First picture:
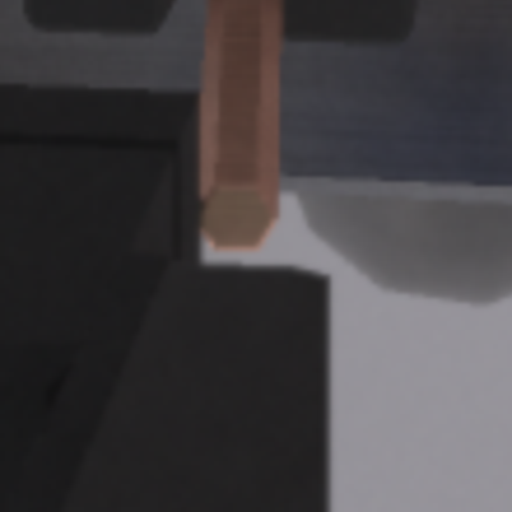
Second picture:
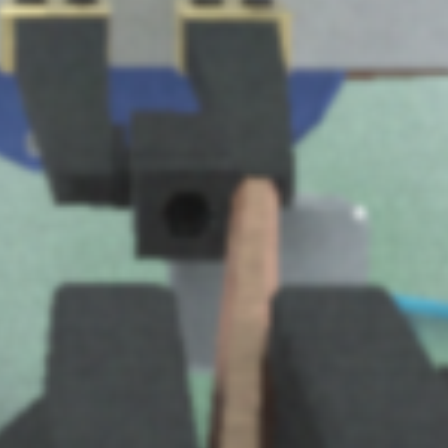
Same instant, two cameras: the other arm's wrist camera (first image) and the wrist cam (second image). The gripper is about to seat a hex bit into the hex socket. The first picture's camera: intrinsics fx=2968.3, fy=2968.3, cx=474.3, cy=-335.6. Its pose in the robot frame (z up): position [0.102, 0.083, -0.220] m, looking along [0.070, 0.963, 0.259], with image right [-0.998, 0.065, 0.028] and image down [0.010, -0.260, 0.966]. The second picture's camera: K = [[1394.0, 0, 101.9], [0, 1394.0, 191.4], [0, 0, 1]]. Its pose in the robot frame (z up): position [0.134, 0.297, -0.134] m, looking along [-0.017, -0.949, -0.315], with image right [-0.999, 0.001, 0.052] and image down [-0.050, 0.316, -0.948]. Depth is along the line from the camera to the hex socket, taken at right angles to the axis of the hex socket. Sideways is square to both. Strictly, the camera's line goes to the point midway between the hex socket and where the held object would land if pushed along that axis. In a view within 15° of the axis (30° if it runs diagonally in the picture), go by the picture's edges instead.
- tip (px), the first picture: [236, 219]
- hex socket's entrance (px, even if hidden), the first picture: [95, 180]
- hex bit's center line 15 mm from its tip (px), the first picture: [241, 73]
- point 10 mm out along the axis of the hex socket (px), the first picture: [140, 92]
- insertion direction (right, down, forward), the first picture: [-0.07, 0.21, -0.98]
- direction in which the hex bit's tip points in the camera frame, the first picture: [0.06, 0.26, -0.96]
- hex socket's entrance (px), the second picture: [187, 215]
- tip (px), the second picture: [256, 195]
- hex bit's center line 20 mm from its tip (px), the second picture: [250, 290]
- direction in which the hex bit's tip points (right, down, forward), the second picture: [0.12, -0.31, 0.94]
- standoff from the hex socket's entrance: 2.5 mm
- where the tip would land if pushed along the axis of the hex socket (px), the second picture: [253, 187]
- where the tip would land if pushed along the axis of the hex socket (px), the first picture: [226, 244]

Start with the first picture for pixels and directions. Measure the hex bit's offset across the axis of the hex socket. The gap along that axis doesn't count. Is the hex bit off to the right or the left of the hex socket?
It's off to the right.

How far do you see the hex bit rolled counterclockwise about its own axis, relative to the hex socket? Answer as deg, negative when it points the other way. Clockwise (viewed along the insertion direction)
0

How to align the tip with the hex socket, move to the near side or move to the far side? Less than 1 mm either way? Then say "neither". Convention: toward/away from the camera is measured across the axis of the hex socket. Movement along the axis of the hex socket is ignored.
neither

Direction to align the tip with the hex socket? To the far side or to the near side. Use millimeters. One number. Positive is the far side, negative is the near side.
-0.3

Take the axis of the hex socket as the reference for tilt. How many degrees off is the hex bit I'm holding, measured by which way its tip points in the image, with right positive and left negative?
8°
